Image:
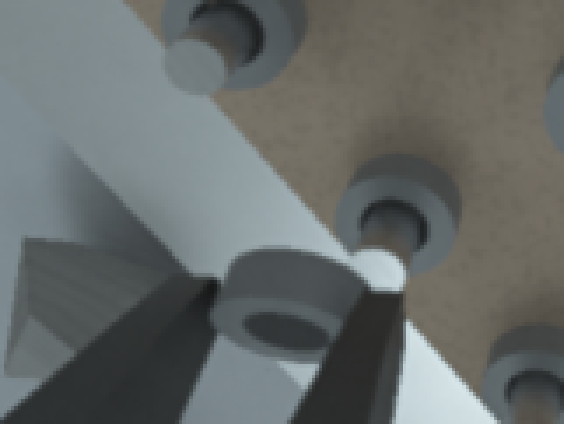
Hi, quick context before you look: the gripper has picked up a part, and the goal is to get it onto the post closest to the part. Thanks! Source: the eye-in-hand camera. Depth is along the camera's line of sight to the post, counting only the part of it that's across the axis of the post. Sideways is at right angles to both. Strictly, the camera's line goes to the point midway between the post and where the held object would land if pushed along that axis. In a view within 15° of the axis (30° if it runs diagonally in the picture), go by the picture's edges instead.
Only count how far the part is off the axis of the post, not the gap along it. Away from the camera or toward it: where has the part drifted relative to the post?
Toward it
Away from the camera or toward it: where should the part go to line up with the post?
Away from it
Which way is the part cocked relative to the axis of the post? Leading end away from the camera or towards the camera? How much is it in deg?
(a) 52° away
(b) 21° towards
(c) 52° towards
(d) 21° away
b
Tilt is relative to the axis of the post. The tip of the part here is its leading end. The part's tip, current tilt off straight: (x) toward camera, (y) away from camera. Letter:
x
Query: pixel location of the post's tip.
(375,273)
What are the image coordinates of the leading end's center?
(303,282)
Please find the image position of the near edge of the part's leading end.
(319,252)
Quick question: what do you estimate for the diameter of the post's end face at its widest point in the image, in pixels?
59 px
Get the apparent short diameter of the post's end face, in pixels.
45 px
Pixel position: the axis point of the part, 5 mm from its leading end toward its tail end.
(290,321)
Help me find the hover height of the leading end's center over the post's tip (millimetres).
12.9 mm
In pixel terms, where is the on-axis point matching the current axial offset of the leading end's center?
(347,341)
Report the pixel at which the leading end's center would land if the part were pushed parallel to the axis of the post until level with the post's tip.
(336,218)
